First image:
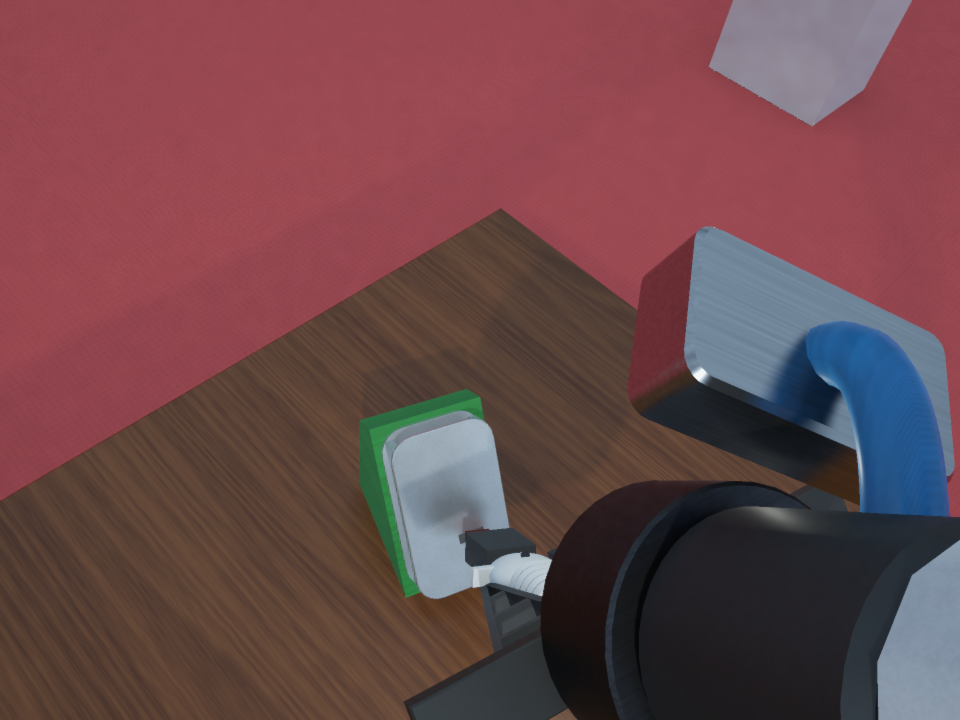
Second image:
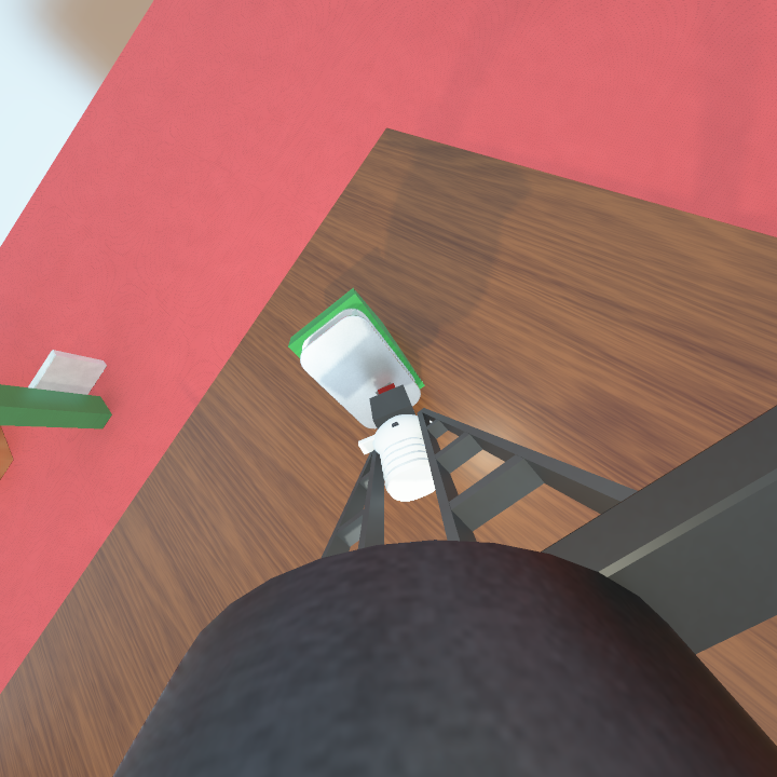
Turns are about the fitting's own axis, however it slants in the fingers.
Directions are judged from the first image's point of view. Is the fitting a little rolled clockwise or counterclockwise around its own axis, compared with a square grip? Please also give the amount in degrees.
clockwise, 19 degrees
